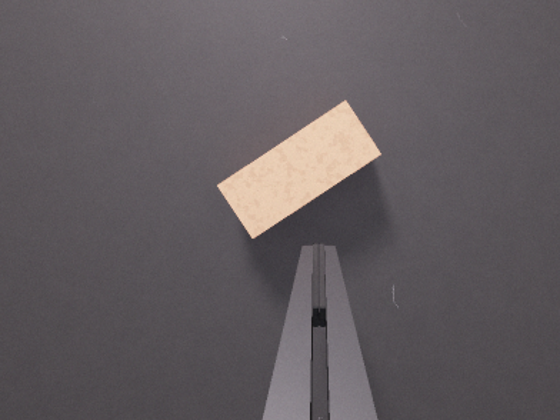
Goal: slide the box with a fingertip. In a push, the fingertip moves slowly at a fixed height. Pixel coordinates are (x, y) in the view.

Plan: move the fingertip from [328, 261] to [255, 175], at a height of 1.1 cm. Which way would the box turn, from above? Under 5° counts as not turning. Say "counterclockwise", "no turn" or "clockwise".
clockwise
